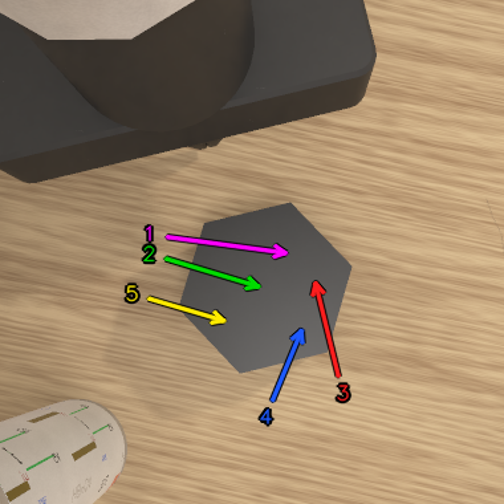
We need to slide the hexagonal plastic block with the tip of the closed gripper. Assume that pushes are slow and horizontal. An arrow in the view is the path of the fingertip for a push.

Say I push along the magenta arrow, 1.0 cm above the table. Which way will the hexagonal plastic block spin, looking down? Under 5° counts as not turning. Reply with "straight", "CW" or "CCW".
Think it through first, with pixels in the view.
The push goes from (167, 237) to (285, 252).
In the view, it goes mostly right.
The center of mass is at (267, 289).
The push's line passes above the center of mass.
Pushing right, above the center of mass, turns it clockwise.
Answer: CW
